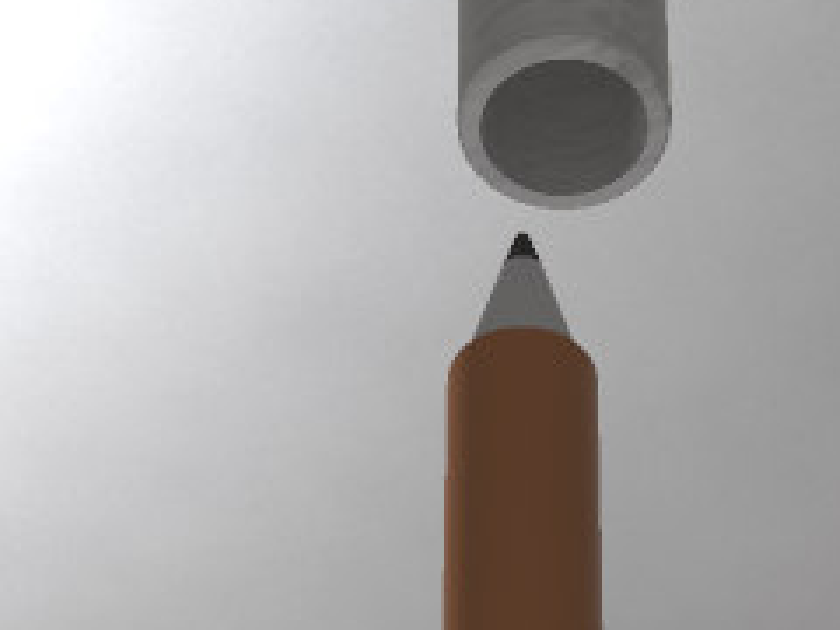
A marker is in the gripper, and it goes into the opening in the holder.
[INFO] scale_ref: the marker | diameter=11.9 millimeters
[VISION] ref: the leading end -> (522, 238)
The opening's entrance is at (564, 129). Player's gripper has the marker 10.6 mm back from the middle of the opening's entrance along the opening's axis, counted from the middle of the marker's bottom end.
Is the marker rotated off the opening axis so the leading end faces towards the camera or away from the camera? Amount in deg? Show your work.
Leading end at (522, 238)
30 mm back along its center line: (522, 524)
If it were straight, that would be at (523, 526)
The difference has a component of 2.5 px towards the camera
At about 8.77 px/mm, that's 2.5 / 8.77 = 0.3 mm
Its rear end leans asin(0.3 / 30) = 1° that way, so its leading end points away from the camera
=> 1° away

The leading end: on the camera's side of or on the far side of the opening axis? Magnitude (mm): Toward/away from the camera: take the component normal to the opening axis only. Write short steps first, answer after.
Leading end at (522, 238), opening at (564, 129)
Gap along the axis ≈ 10.6 mm
Pushed straight in, it lands at (522, 145)
Its miss has a component of 15.5 px away from the camera
Scale that way ≈ 9.72 px/mm
Offset = 15.5 / 9.72 = 1.6 mm
=> 1.6 mm to the far side
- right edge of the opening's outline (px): (648, 128)
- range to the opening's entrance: 22.0 cm
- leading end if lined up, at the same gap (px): (565, 222)
